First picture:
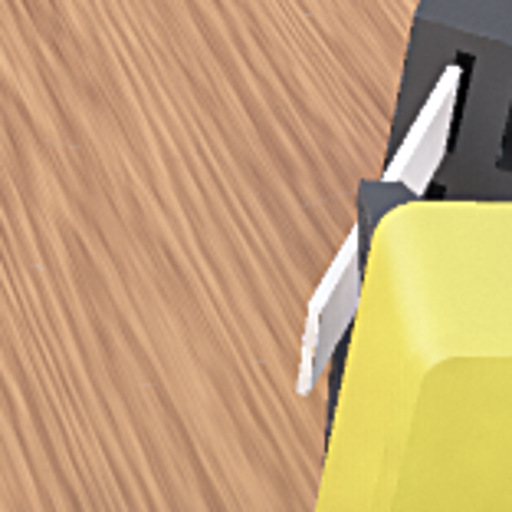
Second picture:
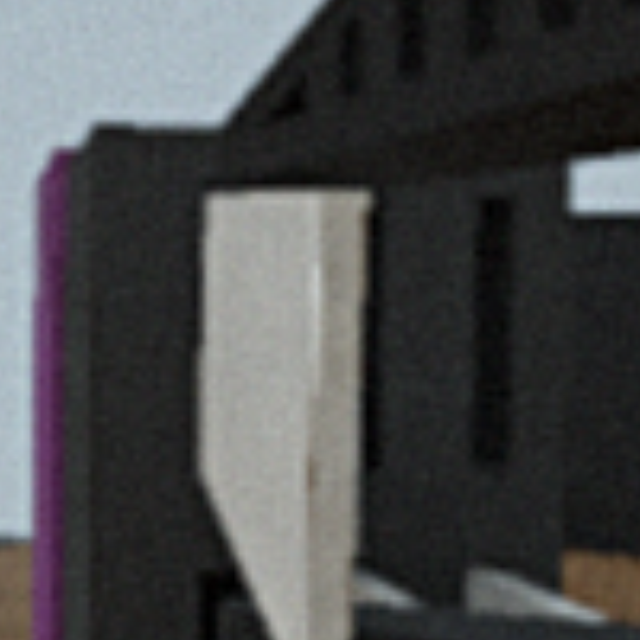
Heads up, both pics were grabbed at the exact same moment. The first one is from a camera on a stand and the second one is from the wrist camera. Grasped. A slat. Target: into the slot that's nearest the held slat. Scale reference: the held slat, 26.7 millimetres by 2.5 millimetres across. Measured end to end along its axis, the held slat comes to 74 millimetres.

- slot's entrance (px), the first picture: (455, 103)
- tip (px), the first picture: (446, 110)
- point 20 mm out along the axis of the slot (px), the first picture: (430, 158)
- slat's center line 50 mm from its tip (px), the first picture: (357, 266)
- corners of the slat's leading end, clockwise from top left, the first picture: (450, 64), (461, 68), (443, 154), (433, 150)
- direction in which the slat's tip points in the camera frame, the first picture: [0.40, -0.55, 0.73]
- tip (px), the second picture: (216, 333)
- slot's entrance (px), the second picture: (223, 327)
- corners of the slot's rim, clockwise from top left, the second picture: (205, 183), (248, 184), (243, 471), (200, 471)
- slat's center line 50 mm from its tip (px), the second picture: (278, 395)
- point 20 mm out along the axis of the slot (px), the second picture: (263, 326)
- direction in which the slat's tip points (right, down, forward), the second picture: [-0.14, -0.15, 0.98]
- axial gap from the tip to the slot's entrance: 3 mm
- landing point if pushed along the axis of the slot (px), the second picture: (212, 333)
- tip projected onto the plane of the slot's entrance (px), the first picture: (450, 103)

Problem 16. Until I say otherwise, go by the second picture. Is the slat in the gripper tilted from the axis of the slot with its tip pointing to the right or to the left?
right

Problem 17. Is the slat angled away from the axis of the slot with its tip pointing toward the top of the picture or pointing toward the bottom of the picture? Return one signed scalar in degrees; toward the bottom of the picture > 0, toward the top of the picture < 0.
-5

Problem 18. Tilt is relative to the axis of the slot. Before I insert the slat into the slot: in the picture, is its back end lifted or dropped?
Dropped

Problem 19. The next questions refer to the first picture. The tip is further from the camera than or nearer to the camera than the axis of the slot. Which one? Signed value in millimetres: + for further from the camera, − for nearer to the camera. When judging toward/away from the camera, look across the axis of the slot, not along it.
1
